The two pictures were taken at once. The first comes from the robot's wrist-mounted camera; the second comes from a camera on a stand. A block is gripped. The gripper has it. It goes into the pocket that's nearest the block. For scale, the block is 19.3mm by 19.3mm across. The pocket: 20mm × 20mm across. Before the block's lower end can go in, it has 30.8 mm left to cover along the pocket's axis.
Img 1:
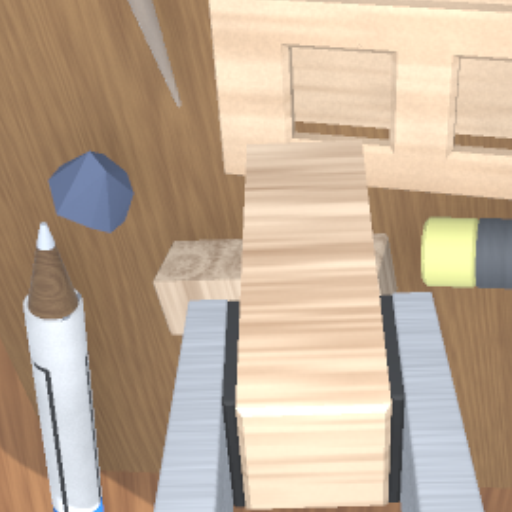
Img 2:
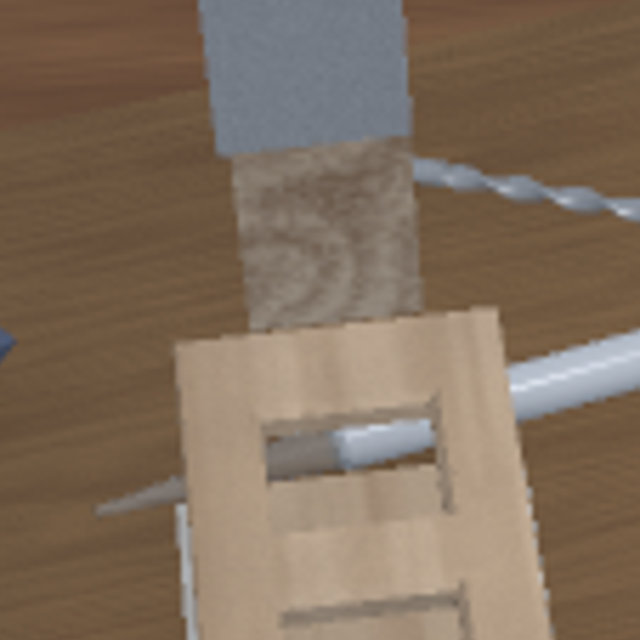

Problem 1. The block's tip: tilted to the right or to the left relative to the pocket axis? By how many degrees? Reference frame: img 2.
0°
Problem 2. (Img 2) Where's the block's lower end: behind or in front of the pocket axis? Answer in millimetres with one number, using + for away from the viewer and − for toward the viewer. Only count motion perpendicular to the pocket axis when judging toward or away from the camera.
0
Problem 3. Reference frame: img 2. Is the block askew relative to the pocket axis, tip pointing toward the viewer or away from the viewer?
Away
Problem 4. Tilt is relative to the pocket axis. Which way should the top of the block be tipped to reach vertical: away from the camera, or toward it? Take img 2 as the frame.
away
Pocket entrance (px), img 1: [338, 100]
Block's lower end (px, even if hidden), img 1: [305, 188]
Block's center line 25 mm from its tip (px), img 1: [308, 276]
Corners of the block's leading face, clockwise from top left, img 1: [251, 145], [356, 141], [356, 227], [258, 231]
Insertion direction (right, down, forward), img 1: [0.24, -0.65, 0.72]
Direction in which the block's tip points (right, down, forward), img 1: [0.00, -0.66, 0.75]
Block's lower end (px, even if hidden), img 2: [329, 257]
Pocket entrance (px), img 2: [351, 460]
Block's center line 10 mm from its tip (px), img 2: [323, 203]
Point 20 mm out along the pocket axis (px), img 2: [338, 329]
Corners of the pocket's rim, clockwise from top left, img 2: [259, 414], [428, 395], [444, 508], [271, 528]
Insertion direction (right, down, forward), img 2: [0.05, 0.82, 0.57]
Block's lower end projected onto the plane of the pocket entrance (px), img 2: [349, 461]
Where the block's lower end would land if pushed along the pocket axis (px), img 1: [339, 101]
